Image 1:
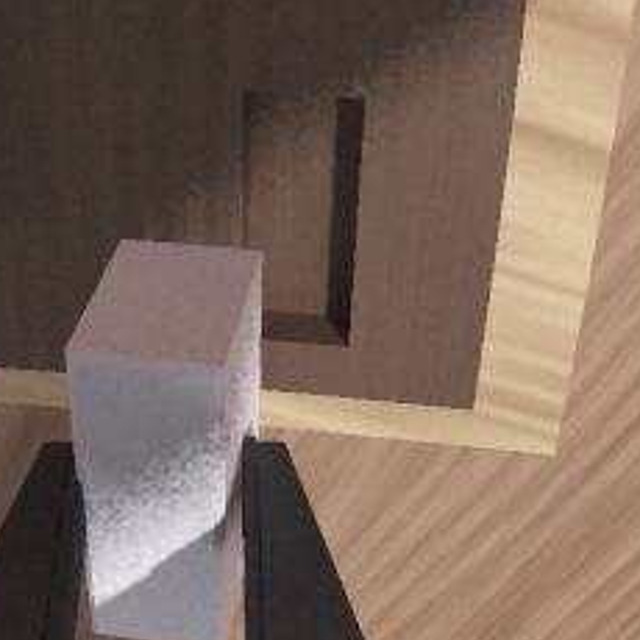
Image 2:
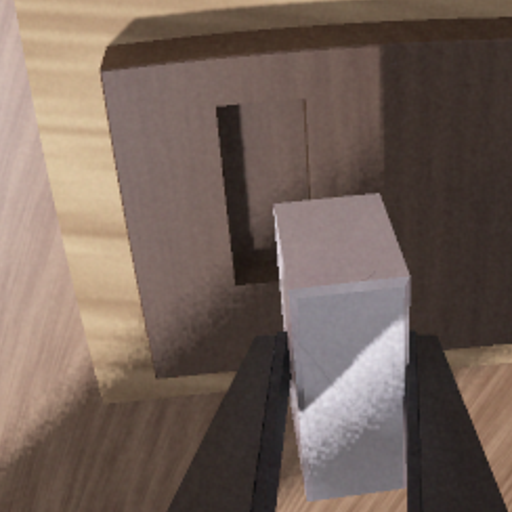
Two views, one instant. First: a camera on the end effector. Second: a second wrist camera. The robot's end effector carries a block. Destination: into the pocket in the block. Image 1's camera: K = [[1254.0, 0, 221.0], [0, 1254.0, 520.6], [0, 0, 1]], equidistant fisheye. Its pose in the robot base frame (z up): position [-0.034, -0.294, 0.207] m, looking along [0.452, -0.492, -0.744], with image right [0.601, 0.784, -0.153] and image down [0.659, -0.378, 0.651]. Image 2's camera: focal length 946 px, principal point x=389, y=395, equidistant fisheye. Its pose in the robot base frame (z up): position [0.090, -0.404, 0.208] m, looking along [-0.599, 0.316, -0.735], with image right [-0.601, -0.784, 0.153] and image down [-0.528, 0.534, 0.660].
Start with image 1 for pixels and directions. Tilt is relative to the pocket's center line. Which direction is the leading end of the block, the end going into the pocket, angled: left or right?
right

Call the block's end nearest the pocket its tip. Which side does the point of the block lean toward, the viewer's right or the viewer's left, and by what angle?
The viewer's right, 1.7°

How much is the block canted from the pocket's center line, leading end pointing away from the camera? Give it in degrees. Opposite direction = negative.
-1.0

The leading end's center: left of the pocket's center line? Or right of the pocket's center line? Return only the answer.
Left

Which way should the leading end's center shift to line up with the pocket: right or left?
Right

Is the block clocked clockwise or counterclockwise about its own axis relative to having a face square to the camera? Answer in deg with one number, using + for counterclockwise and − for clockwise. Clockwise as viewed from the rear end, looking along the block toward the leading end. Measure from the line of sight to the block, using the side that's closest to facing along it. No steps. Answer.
16.4

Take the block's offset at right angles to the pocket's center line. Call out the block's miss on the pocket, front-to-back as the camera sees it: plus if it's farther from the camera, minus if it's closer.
+3.3 mm

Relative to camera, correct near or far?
Near
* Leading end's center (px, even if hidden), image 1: x=195, y=386
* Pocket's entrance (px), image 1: x=299, y=224
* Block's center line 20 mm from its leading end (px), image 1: x=155, y=501
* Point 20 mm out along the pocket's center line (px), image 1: x=282, y=299
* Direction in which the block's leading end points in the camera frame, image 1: [0.18, -0.66, 0.73]
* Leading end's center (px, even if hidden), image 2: x=330, y=303
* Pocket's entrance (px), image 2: x=268, y=196
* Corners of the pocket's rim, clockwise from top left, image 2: x=215, y=106, x=305, y=98, x=315, y=278, x=235, y=285
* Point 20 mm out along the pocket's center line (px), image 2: x=273, y=256
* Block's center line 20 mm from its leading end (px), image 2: x=351, y=389
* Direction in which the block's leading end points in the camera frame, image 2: [-0.18, -0.65, 0.74]
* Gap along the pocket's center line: 37.3 mm
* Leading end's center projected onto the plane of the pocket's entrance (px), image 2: x=309, y=184
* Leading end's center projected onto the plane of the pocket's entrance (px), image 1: x=242, y=232
